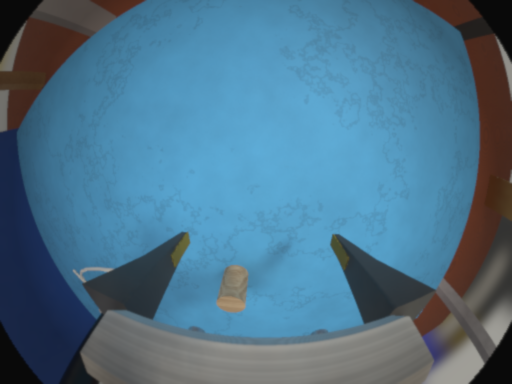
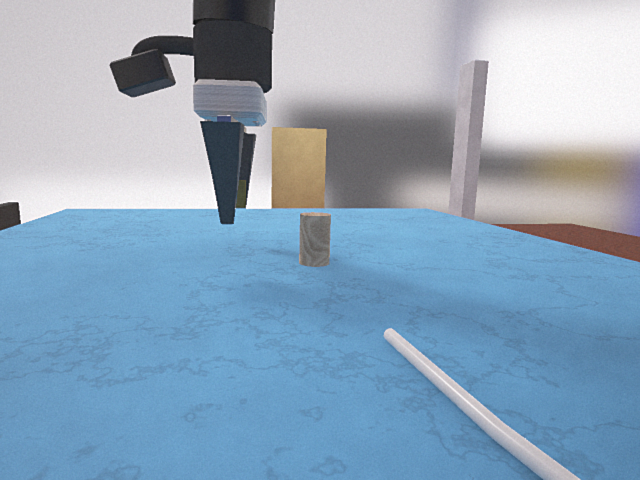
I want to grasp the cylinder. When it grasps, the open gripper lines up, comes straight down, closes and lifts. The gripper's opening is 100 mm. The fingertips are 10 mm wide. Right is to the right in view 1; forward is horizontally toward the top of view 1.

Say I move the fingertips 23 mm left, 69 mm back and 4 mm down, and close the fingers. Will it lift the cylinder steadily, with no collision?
Yes.

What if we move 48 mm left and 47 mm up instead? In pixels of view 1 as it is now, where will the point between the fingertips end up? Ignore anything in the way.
(163, 285)
